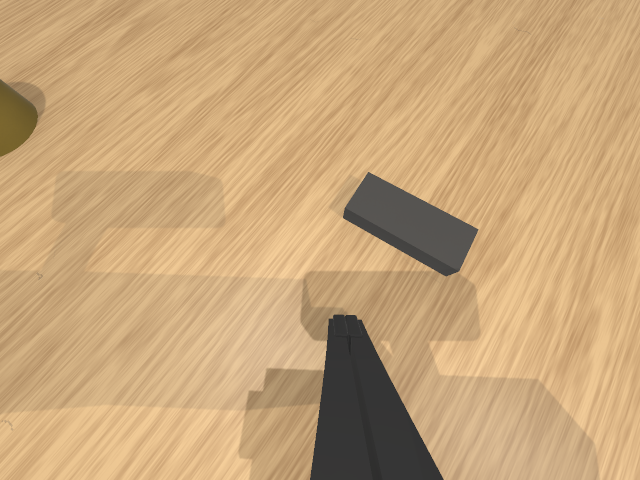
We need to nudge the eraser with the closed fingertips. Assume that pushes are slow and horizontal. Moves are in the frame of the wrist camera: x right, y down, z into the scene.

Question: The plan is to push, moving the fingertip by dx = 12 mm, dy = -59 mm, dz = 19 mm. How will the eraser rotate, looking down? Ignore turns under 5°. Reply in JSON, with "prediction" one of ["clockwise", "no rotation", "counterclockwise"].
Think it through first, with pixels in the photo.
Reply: The push goes from (344, 332) to (364, 202).
In the photo, it goes mostly up.
The center of mass is at (406, 223).
The push's line passes left of the center of mass.
Pushing up, left of the center of mass, turns it clockwise.
Answer: {"prediction": "clockwise"}
